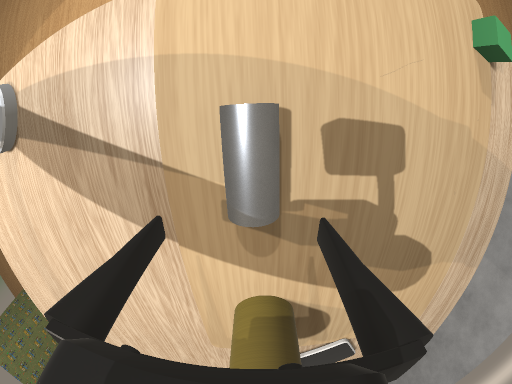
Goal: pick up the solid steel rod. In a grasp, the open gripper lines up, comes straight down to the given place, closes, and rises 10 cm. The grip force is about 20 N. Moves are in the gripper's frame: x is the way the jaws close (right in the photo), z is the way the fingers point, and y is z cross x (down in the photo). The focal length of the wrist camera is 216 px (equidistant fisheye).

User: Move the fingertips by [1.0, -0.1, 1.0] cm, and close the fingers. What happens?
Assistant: It slips out of the fingers as they lift.

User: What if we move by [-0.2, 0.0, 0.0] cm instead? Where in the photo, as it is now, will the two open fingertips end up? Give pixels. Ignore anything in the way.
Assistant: [160, 226] and [315, 229]

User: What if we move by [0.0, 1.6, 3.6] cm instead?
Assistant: [183, 221] and [304, 222]
